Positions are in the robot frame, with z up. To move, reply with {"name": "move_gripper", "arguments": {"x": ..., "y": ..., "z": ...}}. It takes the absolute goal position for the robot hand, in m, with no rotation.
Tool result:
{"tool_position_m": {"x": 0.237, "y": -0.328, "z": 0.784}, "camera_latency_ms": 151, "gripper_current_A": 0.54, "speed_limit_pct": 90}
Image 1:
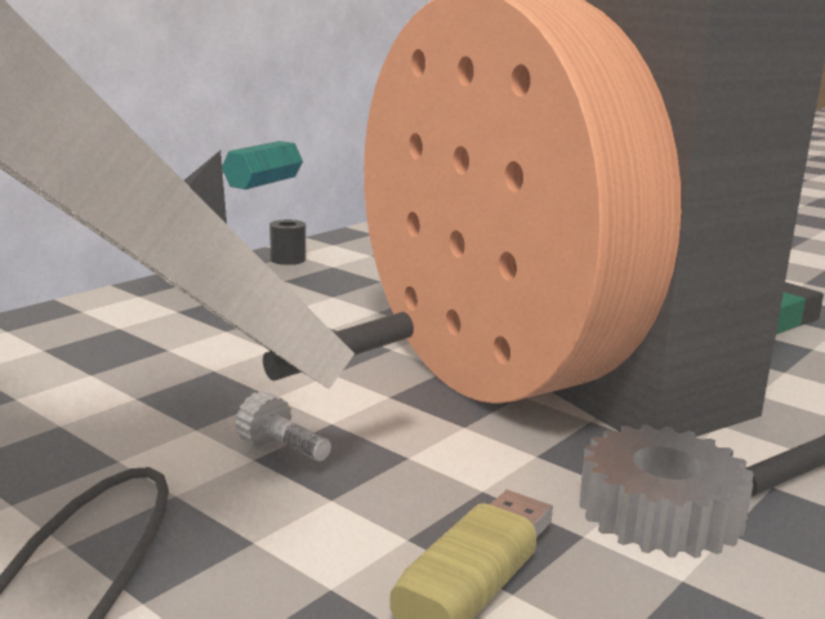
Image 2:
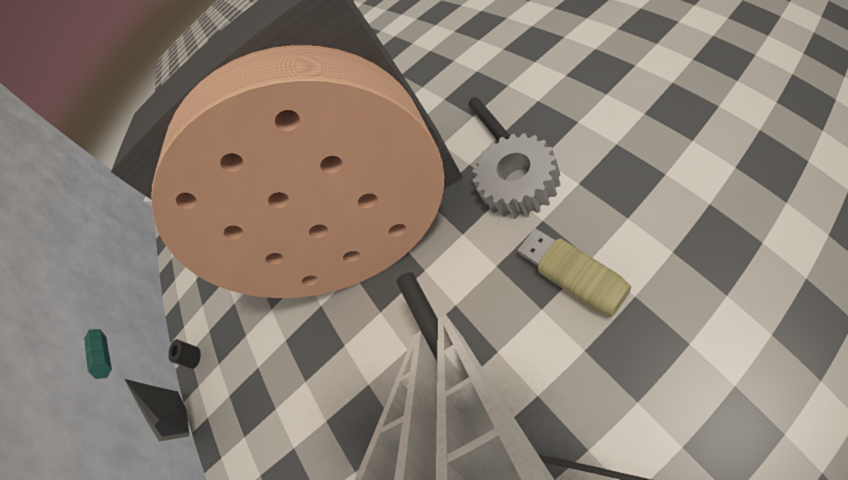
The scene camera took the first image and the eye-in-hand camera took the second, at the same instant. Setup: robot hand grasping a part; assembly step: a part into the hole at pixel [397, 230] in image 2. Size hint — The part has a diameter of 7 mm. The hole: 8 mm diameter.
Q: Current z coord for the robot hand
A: 0.784 m
